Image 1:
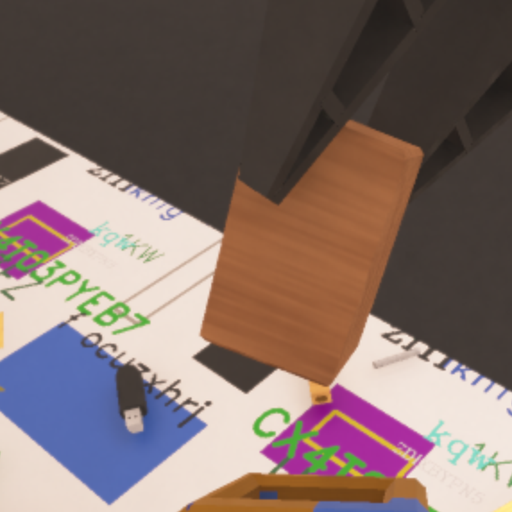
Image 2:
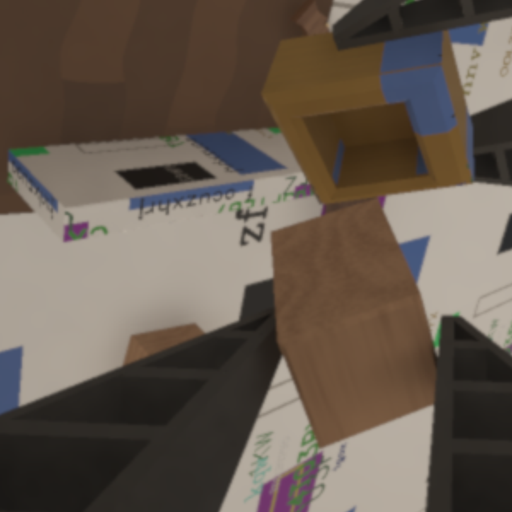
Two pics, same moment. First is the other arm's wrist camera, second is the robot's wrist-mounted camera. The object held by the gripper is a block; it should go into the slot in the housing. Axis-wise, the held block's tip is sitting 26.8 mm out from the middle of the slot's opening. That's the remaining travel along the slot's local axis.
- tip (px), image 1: [284, 345]
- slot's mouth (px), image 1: [314, 487]
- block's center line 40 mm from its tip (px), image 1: [345, 140]
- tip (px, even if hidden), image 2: [339, 257]
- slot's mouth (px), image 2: [367, 153]
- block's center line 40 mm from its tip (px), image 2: [367, 365]
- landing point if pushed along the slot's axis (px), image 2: [353, 176]
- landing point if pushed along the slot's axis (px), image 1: [280, 481]
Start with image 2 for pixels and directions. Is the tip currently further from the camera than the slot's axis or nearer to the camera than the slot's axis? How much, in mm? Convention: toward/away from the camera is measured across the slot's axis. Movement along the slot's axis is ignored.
further, 9.3 mm
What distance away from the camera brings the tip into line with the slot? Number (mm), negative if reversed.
-9.3
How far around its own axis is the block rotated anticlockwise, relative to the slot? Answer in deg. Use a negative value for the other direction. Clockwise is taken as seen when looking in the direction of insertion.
-3
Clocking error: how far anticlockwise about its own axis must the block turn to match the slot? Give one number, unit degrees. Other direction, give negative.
3
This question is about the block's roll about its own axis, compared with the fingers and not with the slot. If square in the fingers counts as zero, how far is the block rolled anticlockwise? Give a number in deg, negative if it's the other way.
14
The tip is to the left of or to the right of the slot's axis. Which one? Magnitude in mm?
left, 2.6 mm
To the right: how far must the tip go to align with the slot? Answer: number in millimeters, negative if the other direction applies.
2.6
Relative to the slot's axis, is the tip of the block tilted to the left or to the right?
left
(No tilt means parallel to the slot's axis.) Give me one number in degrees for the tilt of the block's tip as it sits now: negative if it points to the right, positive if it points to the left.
+12°
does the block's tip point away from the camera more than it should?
yes
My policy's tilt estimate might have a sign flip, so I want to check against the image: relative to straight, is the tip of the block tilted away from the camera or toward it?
The tip is tilted away from the camera.
